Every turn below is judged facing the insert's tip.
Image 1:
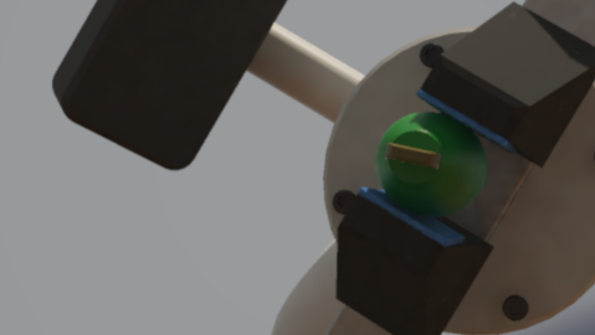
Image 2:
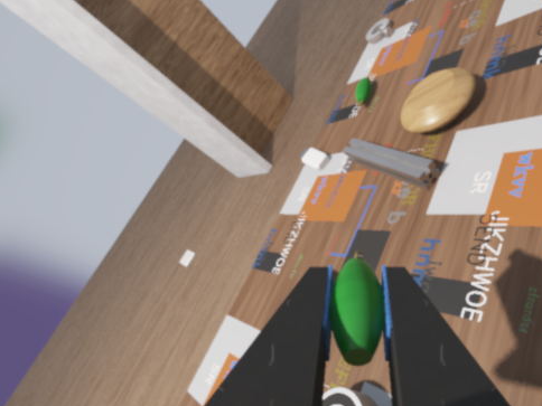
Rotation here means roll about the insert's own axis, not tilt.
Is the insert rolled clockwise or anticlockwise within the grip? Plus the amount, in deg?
18 deg anticlockwise

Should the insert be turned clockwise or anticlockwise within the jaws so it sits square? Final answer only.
clockwise
